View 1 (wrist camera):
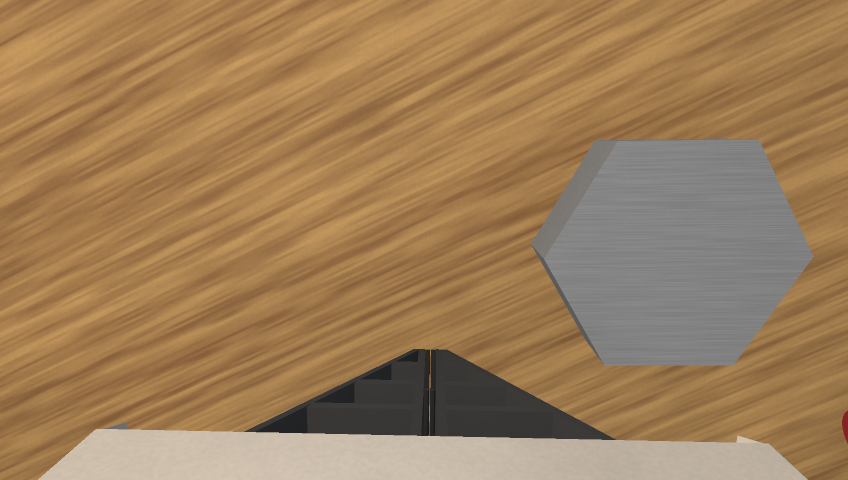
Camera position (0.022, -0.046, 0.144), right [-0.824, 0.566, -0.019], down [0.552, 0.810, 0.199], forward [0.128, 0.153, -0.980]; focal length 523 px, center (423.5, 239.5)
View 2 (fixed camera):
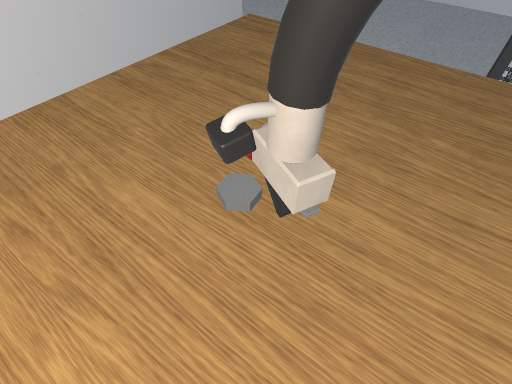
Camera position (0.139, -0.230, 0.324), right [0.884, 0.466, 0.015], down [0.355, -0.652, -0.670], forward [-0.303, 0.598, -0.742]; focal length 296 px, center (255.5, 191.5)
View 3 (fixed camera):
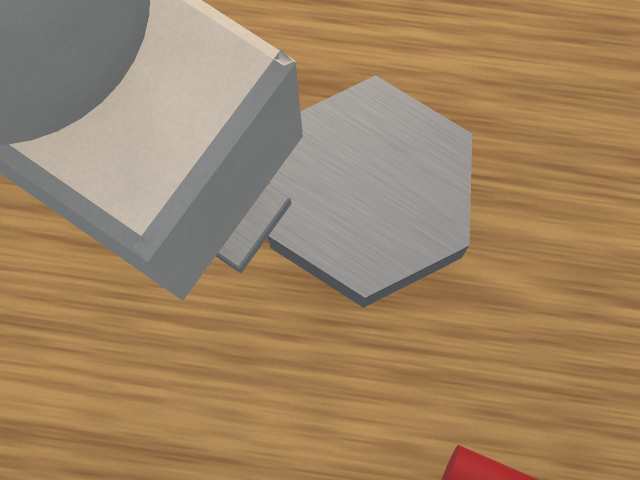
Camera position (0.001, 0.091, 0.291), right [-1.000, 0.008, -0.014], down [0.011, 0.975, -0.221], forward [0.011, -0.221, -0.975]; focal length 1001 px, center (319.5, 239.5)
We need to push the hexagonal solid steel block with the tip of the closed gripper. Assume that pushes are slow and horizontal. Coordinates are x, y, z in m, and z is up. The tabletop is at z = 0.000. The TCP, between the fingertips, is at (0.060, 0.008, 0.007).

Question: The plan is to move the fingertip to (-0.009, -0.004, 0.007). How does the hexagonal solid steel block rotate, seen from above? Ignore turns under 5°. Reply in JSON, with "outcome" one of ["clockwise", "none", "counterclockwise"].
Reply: {"outcome": "clockwise"}
